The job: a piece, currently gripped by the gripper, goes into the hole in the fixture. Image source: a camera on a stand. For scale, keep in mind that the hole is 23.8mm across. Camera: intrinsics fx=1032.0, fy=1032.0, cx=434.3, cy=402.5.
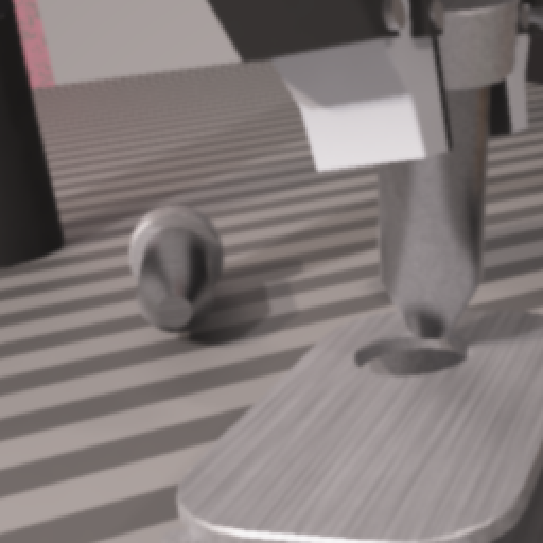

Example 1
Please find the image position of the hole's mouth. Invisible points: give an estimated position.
[412, 352]

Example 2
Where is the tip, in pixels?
[430, 328]

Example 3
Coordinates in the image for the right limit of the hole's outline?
[468, 347]

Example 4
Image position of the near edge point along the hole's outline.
[414, 374]

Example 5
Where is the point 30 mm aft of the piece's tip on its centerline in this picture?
[432, 195]

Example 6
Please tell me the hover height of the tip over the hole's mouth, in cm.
0.41 cm

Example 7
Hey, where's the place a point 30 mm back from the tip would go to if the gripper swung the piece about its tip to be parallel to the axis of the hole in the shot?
[418, 187]

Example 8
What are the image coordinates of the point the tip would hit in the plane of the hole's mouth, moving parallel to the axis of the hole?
[432, 346]

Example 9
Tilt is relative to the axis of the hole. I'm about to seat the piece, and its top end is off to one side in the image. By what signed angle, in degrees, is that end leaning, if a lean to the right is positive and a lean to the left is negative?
5°

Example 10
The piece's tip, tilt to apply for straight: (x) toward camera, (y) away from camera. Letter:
x

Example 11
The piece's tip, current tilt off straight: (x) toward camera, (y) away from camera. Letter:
y

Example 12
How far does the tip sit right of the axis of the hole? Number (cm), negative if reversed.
0.42

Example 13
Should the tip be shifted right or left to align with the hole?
left

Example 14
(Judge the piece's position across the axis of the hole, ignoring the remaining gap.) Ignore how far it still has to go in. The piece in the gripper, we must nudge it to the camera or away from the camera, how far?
To the camera, 2.6 mm.

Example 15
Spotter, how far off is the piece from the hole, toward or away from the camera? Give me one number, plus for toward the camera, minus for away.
-2.6 mm
